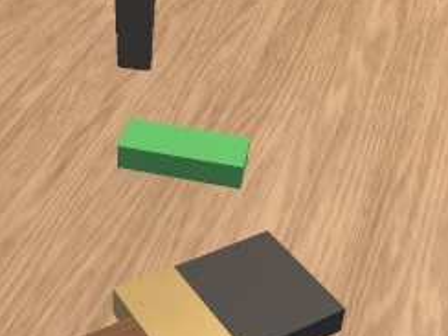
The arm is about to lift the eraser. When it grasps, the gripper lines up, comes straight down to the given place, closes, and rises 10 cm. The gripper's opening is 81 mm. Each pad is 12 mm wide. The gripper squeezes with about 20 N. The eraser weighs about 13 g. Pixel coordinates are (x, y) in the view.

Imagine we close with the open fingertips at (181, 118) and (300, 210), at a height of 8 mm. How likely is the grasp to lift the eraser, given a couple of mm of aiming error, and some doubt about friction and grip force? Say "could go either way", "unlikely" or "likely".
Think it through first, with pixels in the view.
Way in: clear.
The fingers overlap it by 5 mm from their tips.
They only catch its edge, so the first finger pushes it aside.
Answer: unlikely
